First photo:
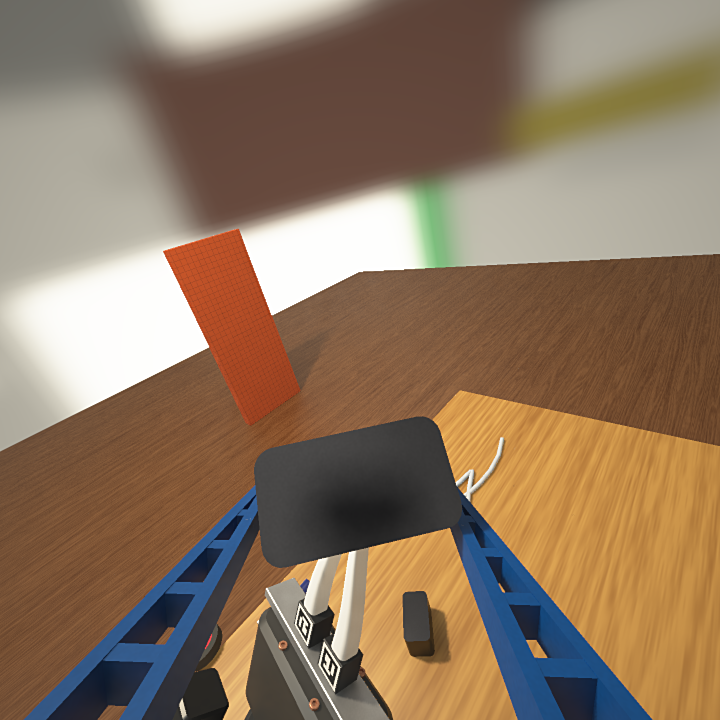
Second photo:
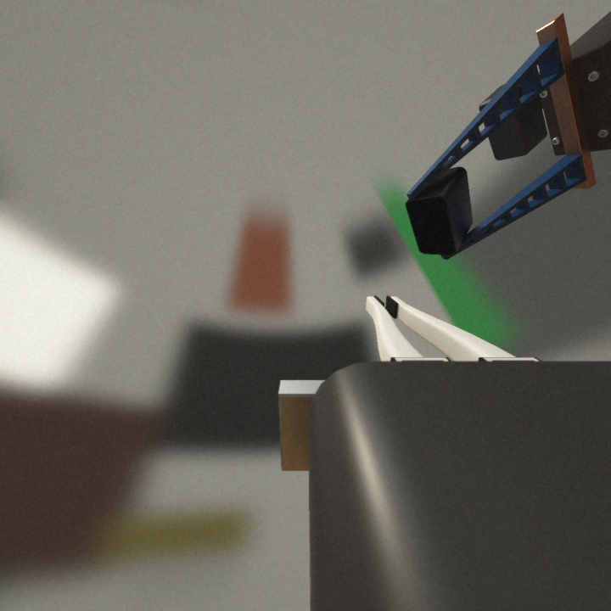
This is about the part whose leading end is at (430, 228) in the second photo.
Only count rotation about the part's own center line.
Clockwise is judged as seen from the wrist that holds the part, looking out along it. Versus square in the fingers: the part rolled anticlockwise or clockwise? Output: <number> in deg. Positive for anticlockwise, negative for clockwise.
14
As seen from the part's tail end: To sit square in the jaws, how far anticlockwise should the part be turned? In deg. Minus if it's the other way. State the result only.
-14
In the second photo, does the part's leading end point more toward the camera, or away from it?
toward
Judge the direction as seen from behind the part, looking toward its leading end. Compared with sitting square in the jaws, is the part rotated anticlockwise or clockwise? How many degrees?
14 degrees anticlockwise
